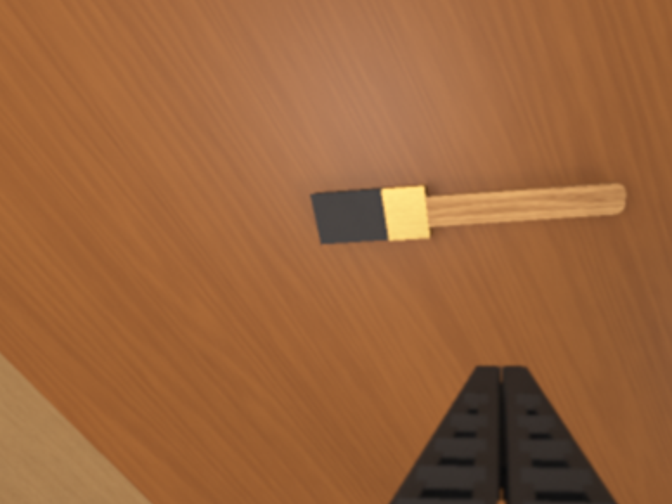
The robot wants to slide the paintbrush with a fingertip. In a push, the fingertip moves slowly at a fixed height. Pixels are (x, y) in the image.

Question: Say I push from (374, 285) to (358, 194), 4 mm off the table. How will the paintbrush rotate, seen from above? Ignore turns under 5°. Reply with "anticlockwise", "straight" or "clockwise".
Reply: clockwise

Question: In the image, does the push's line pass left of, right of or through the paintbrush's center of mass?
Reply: Left of it
